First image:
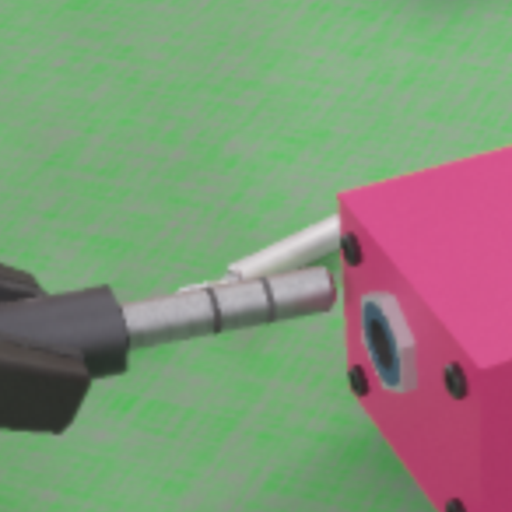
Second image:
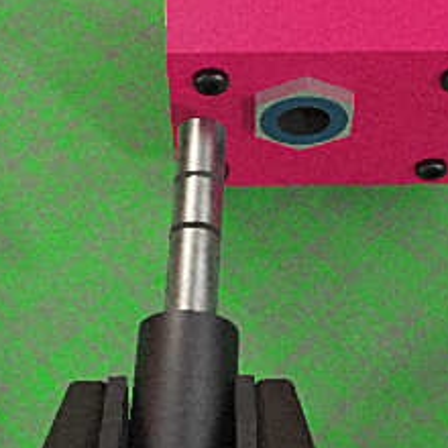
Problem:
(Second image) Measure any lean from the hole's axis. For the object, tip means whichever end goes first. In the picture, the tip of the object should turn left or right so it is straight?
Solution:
left

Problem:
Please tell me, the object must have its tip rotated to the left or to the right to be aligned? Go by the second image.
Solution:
To the left.

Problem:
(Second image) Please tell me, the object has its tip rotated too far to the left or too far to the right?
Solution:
Too far to the right.

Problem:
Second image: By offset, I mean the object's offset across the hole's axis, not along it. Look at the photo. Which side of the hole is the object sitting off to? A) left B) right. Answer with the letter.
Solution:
A

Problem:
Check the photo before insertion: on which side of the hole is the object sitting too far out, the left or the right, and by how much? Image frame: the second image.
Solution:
The left, 13 mm

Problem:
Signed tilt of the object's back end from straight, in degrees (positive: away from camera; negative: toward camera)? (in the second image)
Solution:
-4.2°

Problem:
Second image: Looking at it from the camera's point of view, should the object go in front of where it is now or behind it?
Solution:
behind
